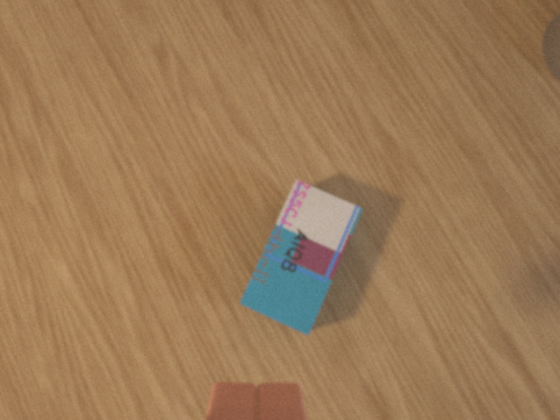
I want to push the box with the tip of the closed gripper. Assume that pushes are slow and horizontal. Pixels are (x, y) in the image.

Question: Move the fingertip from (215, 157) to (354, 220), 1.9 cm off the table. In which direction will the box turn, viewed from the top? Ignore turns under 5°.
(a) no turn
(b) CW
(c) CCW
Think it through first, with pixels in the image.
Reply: In the image, it goes mostly right.
The center of mass is at (299, 258).
The push's line passes above the center of mass.
Pushing right, above the center of mass, turns it clockwise.
Answer: b
